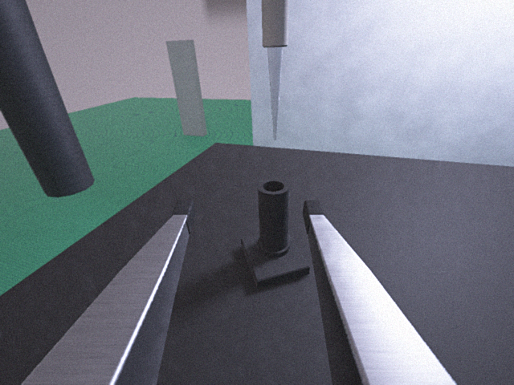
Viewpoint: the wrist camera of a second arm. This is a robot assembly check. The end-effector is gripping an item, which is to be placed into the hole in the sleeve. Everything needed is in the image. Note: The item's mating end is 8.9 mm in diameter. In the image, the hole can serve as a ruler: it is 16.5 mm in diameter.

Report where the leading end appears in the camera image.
(275, 140)
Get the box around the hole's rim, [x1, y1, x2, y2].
[262, 181, 284, 191]
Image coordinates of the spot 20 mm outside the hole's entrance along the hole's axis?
(273, 161)
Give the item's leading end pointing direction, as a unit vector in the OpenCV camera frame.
[0.04, 0.86, 0.50]
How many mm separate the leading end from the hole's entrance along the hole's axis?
36.0 mm
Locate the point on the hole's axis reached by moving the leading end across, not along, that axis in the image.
(273, 139)
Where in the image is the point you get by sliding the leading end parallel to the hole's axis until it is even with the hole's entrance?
(275, 186)
